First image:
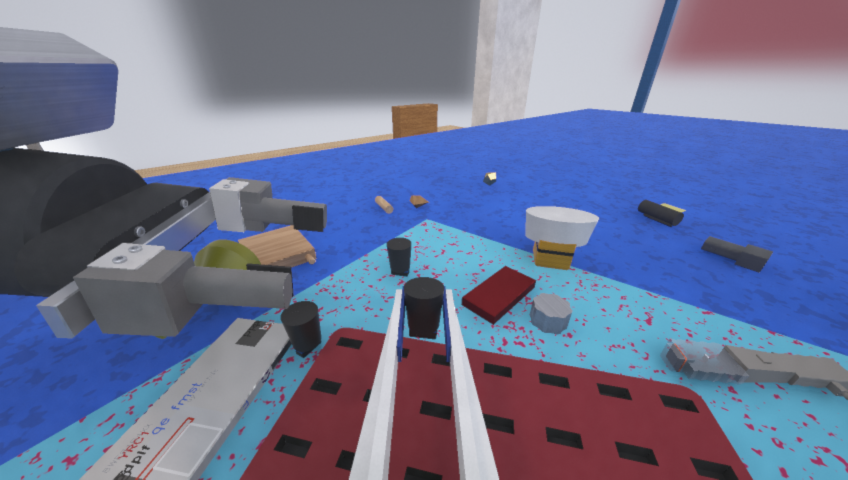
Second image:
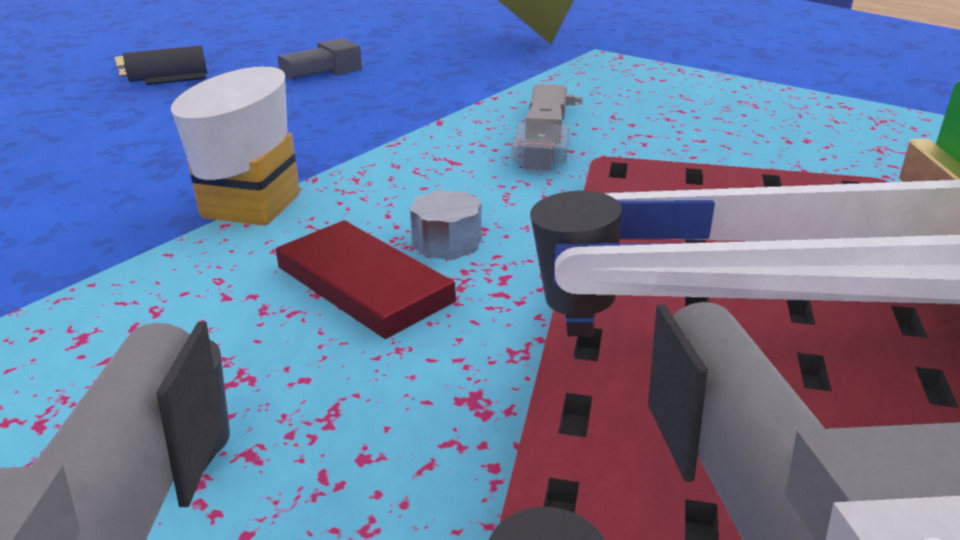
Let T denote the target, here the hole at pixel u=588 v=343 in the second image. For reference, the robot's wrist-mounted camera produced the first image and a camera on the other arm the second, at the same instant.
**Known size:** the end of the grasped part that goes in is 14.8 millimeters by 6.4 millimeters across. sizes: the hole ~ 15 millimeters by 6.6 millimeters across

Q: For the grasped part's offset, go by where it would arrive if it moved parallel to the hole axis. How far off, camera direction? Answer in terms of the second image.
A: 12.8 mm too close to the camera.
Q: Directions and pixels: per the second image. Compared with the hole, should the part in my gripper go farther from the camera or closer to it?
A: It should go farther from the camera.
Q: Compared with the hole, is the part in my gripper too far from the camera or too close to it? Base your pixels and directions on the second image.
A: It's too close to the camera.
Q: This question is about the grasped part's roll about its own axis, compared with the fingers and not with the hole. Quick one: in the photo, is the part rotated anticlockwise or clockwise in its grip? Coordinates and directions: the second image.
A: It's rotated clockwise in its grip.
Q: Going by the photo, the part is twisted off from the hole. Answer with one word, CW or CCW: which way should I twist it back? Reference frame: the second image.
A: CW
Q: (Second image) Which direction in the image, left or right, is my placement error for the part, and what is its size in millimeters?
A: Left, 2.1 mm
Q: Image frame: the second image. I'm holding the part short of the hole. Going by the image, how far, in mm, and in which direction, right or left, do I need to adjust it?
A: 2.1 mm, right
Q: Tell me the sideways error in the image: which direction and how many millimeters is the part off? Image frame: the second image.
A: Left, 2.1 mm
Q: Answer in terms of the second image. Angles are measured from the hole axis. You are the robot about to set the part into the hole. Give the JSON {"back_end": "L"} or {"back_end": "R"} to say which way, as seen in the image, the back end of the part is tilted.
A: {"back_end": "L"}
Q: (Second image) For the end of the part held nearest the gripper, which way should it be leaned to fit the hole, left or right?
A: right
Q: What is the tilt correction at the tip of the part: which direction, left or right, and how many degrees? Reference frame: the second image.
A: Left, 6°
